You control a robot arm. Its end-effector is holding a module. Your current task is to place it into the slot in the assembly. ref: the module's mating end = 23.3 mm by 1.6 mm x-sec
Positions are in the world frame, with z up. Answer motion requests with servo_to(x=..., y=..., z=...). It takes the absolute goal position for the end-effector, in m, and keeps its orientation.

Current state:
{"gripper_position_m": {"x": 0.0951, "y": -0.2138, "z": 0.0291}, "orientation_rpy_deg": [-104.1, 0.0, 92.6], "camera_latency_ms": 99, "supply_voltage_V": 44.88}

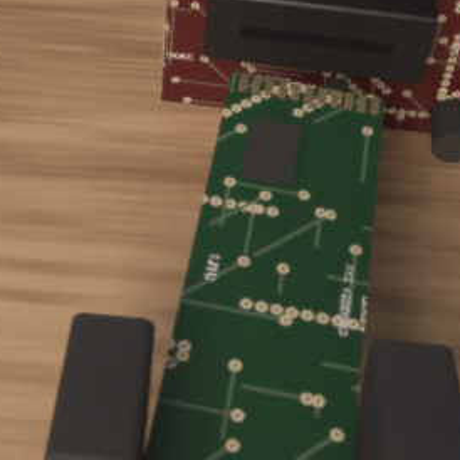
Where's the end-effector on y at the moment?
-0.2138
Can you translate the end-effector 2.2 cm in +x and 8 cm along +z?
servo_to(x=0.1171, y=-0.2138, z=0.1091)
